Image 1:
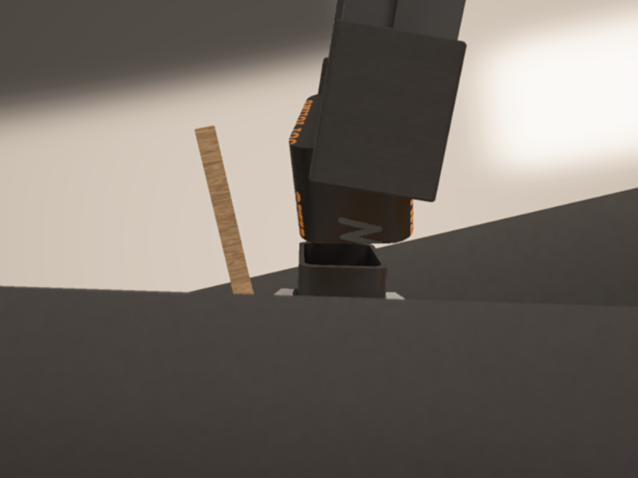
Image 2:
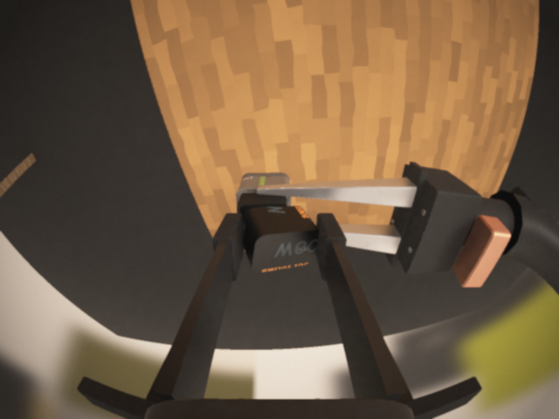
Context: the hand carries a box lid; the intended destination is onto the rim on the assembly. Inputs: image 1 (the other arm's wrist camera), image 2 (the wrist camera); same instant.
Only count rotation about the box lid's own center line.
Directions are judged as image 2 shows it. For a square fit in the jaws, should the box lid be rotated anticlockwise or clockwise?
anticlockwise
